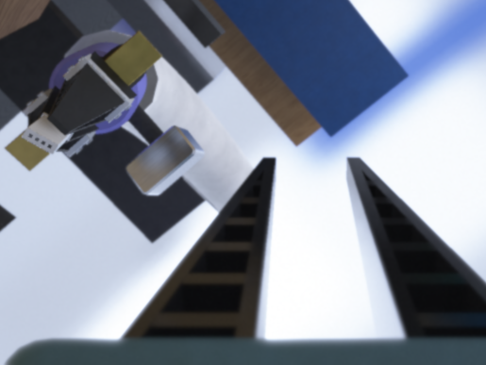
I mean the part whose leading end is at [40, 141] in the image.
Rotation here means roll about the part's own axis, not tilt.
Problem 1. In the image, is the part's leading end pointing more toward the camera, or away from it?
Toward

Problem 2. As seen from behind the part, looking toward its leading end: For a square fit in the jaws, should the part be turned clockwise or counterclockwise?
Counterclockwise

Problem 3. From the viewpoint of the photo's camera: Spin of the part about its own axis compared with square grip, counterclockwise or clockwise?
Counterclockwise

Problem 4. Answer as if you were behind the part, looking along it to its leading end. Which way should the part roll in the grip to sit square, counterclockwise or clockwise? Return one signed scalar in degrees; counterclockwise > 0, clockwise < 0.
15

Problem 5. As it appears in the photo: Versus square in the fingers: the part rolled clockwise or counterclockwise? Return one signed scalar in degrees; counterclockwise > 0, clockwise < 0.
15
